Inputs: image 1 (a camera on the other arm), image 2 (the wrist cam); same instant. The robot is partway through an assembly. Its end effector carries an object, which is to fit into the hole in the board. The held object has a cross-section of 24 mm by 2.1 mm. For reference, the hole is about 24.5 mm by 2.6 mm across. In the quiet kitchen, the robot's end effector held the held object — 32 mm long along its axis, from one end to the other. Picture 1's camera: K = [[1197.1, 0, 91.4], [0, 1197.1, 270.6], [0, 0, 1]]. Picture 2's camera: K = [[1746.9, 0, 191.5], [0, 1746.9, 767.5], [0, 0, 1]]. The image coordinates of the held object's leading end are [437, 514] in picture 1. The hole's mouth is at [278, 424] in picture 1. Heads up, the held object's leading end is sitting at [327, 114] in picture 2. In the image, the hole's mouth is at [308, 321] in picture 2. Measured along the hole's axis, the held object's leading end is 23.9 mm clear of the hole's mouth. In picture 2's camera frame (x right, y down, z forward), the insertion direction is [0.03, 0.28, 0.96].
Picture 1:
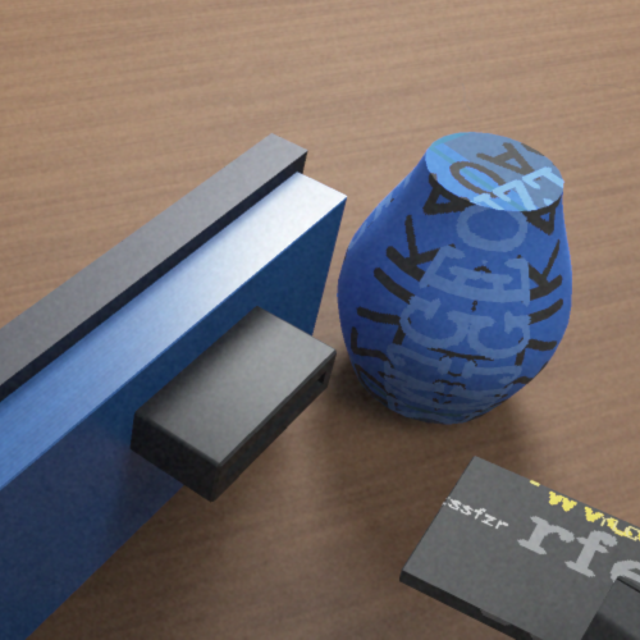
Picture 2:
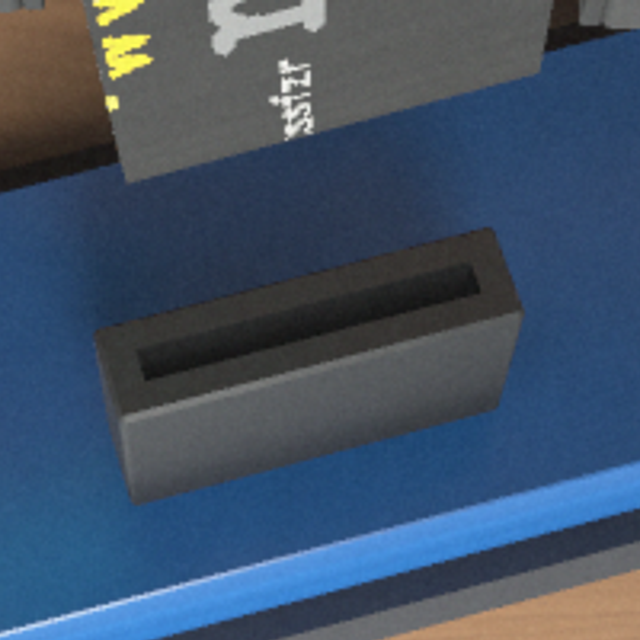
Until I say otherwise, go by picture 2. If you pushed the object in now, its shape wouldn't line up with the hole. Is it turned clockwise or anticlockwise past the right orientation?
It's turned clockwise past it.
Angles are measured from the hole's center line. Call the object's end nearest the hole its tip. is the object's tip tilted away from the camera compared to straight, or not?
yes
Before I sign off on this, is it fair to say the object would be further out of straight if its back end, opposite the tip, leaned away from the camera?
No
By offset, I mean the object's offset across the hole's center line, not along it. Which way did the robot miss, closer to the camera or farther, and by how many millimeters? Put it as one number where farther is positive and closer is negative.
-0.9 mm
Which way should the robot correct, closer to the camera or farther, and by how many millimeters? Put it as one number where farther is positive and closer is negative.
+0.9 mm
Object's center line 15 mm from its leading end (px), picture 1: [555, 569]
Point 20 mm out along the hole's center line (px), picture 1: [408, 503]
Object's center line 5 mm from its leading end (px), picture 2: [326, 63]
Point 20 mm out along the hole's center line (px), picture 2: [319, 143]
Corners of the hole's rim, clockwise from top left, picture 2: [135, 349], [470, 261], [482, 292], [144, 381]
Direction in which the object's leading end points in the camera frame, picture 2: [0.09, 0.18, 0.98]
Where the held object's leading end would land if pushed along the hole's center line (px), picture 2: [313, 332]
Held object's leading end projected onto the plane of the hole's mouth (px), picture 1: [279, 419]
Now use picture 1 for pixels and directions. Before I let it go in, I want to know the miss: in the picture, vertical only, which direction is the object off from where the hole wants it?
Up
